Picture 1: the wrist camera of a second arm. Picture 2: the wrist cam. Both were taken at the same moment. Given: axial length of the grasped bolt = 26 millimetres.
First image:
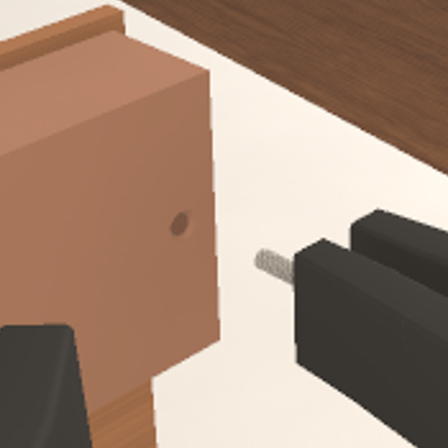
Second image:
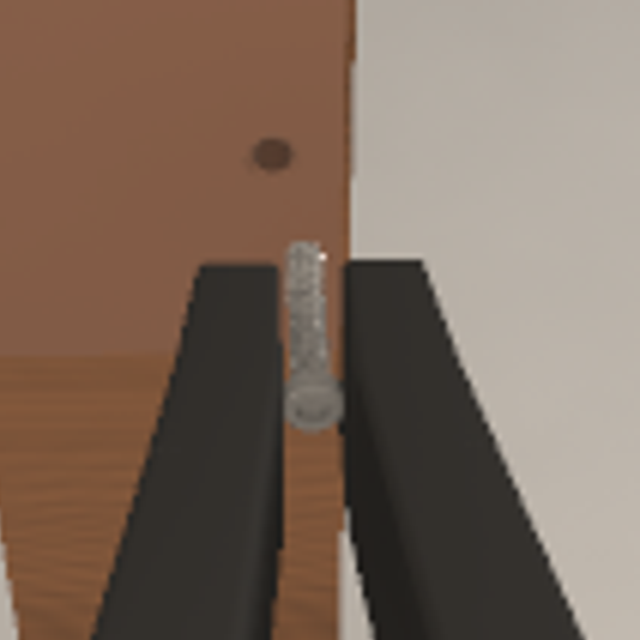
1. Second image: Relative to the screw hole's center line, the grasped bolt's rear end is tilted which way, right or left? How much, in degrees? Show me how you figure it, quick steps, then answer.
Tip at (303, 254)
20 mm back along its center line: (310, 373)
If it were straight, that would be at (310, 373)
The difference has a component of 0.0 px right
At about 9.87 px/mm, that's 0.0 / 9.87 = 0.0 mm
Its rear end leans asin(0.0 / 20) = 0° that way
Answer: 0°
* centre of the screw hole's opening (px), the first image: (182, 226)
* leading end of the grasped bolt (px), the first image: (261, 258)
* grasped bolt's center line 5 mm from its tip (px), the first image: (281, 267)
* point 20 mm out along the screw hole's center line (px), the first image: (259, 264)
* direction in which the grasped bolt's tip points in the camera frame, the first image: [-0.74, -0.42, 0.52]
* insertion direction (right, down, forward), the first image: [-0.74, -0.42, 0.52]
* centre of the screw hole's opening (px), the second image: (272, 159)
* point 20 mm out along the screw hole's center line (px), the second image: (276, 262)
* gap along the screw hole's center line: 17.5 mm
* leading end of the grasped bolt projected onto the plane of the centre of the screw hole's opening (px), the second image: (298, 166)
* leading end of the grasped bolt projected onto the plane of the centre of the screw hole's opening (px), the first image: (195, 224)
